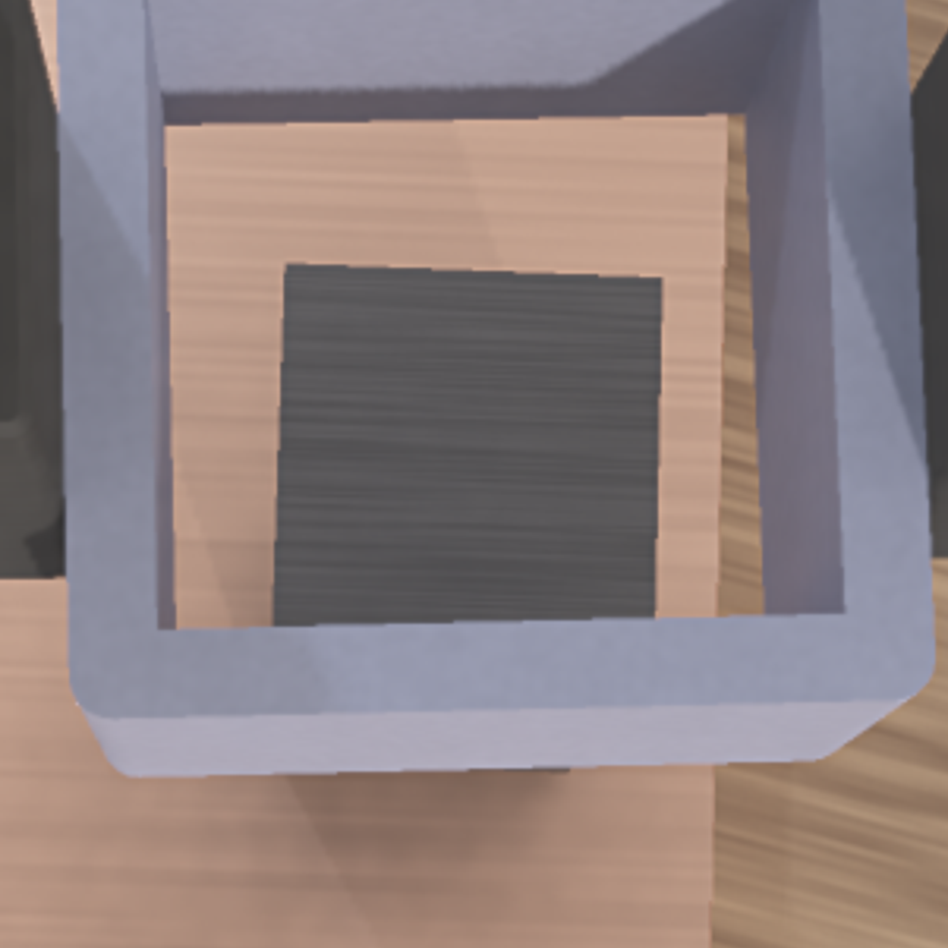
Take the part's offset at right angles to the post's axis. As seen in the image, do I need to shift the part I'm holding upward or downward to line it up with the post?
upward

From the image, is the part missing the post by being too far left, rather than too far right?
Yes

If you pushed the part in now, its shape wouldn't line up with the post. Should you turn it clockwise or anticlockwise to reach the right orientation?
Turn it clockwise.

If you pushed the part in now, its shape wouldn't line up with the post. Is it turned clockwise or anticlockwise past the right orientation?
It's turned anticlockwise past it.
